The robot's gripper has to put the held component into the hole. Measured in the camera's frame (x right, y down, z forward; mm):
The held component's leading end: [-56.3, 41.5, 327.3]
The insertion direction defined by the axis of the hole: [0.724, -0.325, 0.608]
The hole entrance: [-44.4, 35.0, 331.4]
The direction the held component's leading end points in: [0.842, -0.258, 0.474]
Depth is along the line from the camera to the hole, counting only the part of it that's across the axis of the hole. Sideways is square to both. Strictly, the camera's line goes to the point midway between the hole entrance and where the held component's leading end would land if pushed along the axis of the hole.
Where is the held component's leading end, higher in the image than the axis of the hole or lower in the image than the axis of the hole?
lower
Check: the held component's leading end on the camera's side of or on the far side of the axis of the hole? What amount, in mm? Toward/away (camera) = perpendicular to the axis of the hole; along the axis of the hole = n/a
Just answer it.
far side, 5 mm
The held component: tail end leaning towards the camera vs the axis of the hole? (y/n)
no
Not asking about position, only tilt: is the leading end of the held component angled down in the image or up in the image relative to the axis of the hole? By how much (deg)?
down, 7°
